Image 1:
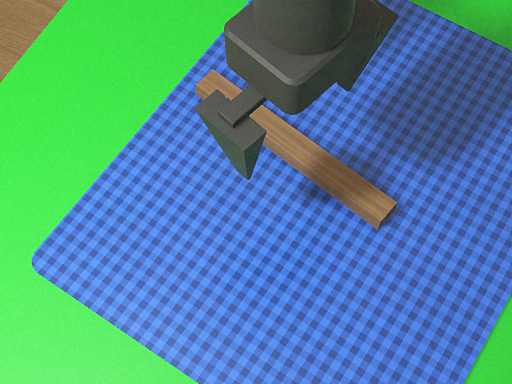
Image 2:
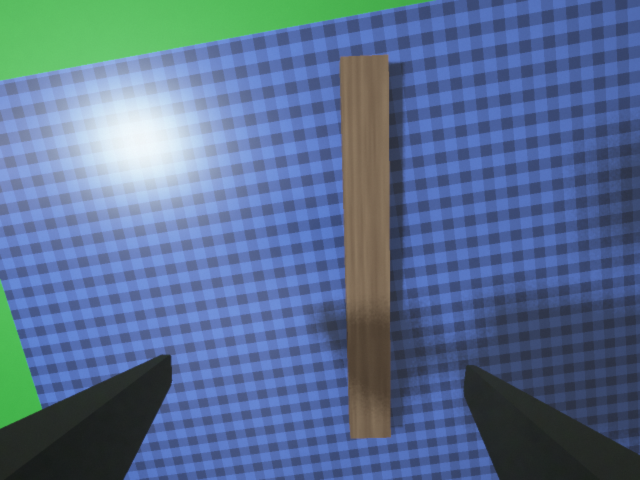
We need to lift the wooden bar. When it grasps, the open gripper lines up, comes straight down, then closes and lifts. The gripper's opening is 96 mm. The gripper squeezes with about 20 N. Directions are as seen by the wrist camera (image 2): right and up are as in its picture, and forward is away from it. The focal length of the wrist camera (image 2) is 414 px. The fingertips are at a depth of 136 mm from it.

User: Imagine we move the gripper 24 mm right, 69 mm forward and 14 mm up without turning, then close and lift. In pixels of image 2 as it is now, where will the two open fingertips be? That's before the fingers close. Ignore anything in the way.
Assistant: [269, 297] and [463, 304]

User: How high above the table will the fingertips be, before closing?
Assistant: 12 mm

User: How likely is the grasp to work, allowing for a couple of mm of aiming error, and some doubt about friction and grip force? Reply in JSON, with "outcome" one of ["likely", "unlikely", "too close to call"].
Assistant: {"outcome": "likely"}
